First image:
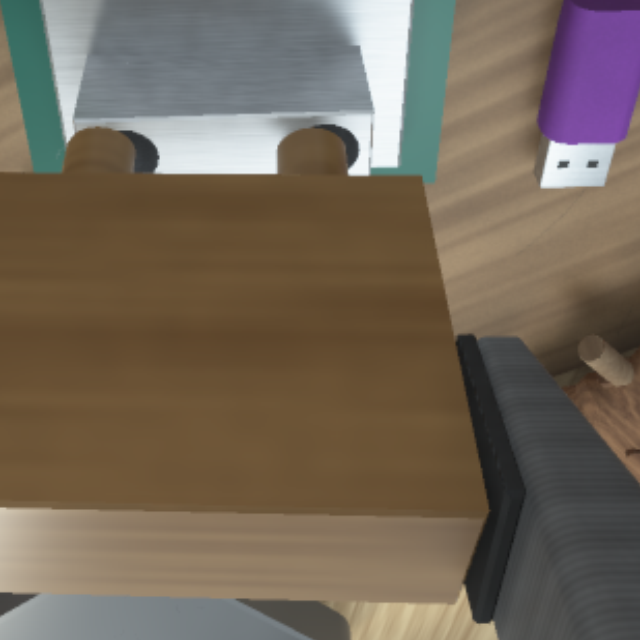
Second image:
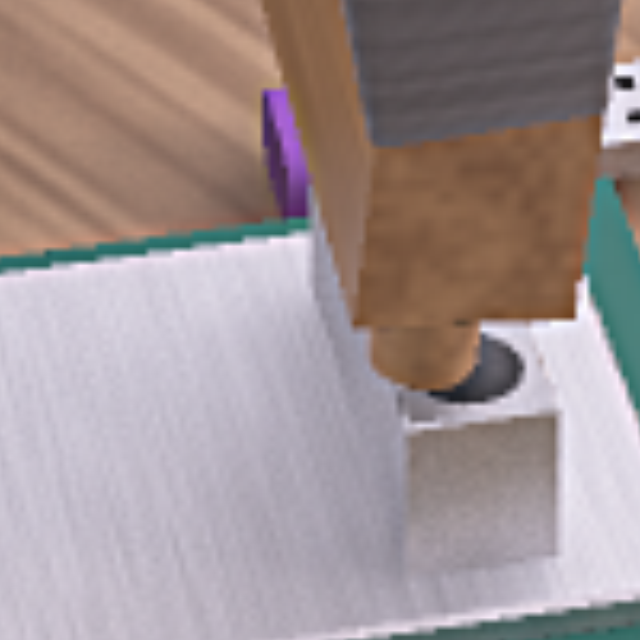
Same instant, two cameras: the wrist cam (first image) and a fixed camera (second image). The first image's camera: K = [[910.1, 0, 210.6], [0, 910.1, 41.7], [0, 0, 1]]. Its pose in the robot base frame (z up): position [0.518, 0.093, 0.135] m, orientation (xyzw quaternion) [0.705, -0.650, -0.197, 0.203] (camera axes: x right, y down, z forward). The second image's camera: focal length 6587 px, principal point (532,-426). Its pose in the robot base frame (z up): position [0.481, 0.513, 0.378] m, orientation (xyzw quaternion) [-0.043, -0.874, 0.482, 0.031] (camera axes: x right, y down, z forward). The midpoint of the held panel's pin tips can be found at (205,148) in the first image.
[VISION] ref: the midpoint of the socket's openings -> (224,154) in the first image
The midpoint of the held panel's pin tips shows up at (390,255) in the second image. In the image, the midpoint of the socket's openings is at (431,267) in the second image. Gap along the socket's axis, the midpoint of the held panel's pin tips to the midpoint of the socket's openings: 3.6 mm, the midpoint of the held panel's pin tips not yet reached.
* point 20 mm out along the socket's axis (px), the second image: (432,71)
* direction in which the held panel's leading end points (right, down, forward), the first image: [0.03, -0.62, 0.78]
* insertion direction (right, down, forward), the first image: [0.01, -0.54, 0.84]

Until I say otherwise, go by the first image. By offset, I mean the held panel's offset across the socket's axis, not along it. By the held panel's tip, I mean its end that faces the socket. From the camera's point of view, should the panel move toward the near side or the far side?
Toward the far side.

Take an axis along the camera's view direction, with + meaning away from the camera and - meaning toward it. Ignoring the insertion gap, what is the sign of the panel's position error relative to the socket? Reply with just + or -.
-
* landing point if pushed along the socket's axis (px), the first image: (206,131)

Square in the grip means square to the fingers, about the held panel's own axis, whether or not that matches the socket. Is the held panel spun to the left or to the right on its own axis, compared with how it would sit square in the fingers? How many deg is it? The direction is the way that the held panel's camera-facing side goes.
1° left
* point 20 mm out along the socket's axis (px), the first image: (224,266)

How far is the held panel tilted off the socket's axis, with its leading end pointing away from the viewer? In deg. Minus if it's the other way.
-6
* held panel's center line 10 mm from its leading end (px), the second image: (402,158)
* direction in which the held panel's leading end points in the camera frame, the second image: [-0.11, 0.84, 0.53]
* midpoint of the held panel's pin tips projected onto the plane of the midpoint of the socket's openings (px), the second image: (389,290)

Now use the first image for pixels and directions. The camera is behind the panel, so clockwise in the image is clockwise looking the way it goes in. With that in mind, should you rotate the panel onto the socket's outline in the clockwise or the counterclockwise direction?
Rotate it in the counterclockwise direction.

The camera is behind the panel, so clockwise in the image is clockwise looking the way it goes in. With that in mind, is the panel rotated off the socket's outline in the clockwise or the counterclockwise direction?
It's rotated off in the clockwise direction.
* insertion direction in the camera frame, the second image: [-0.01, 0.85, 0.53]
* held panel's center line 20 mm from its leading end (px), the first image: (199,277)
